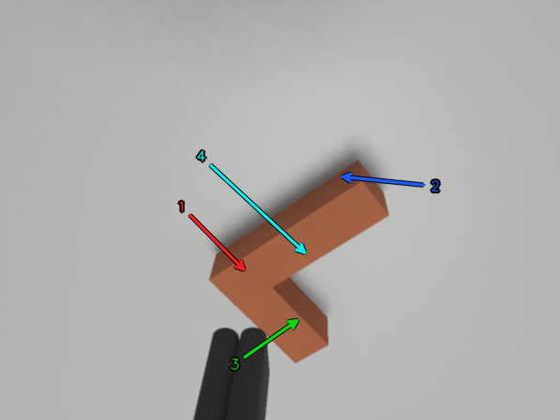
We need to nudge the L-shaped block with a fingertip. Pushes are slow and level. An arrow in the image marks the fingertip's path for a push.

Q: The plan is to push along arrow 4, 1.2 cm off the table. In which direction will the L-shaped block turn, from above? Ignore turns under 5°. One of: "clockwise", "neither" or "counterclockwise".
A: clockwise
